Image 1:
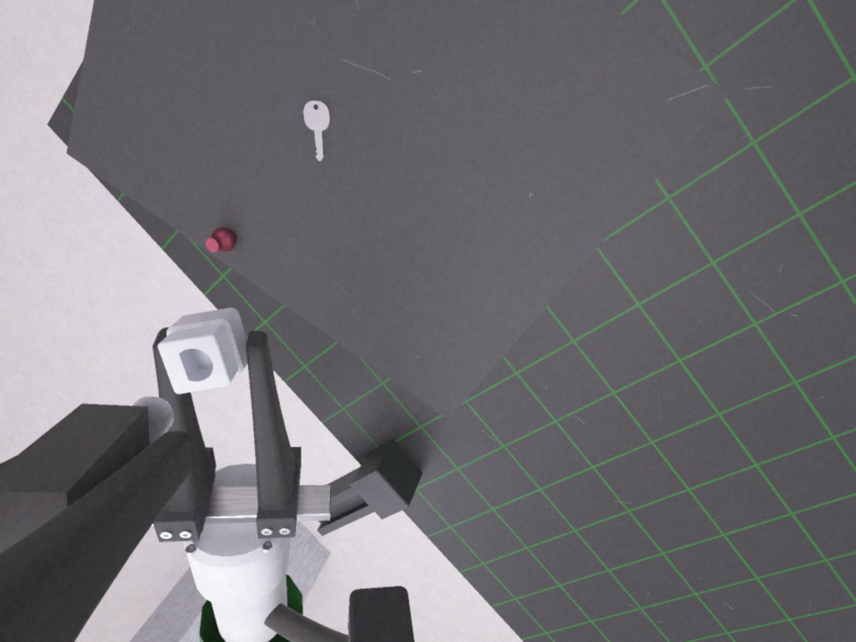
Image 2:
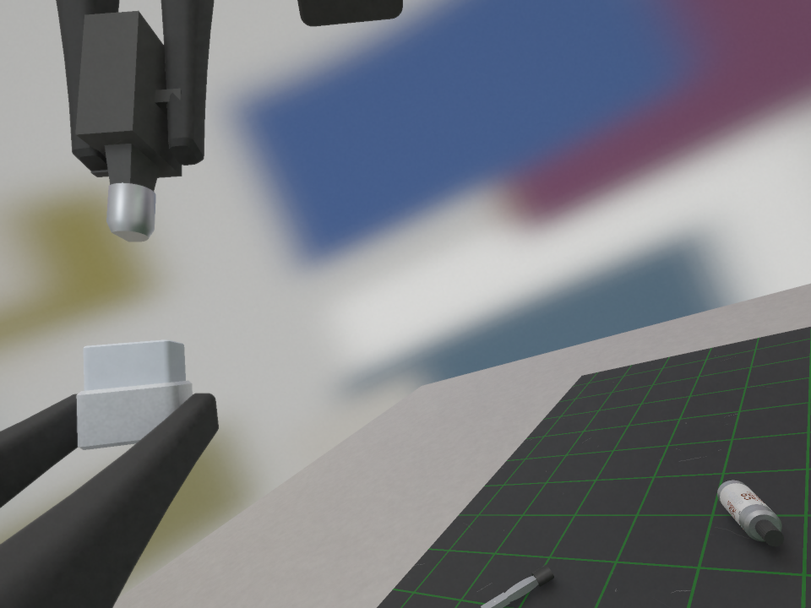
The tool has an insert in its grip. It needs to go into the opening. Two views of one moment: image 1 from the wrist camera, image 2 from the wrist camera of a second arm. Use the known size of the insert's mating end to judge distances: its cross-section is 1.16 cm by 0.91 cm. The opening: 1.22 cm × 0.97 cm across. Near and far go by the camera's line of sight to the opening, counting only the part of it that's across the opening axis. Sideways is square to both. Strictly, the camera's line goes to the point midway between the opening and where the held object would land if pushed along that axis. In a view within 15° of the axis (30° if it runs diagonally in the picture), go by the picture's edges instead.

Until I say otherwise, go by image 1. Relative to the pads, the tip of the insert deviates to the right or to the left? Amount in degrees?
5.8° left
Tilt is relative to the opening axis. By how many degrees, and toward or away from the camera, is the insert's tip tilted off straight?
5.1 degrees, away from the camera.
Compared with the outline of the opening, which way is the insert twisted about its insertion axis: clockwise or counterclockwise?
It's twisted clockwise.
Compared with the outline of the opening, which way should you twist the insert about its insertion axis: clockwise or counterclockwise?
Twist it counterclockwise.
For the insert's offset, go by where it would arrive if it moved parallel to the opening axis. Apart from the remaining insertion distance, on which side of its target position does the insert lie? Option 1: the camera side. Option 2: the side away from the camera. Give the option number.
2
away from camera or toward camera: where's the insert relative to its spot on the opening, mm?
away from camera, 1.0 mm
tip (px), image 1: (155, 411)
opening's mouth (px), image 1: (194, 365)
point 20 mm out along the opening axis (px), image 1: (170, 394)
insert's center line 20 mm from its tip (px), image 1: (123, 447)
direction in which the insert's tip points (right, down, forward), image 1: [-0.12, -0.28, 0.95]
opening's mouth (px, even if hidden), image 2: (137, 344)
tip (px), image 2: (129, 236)
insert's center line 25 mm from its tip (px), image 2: (133, 149)
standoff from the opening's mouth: 28.7 mm
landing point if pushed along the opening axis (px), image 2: (133, 344)
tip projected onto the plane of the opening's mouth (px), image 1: (192, 367)
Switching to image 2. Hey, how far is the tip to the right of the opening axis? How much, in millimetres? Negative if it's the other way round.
-1.0
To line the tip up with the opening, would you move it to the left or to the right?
right
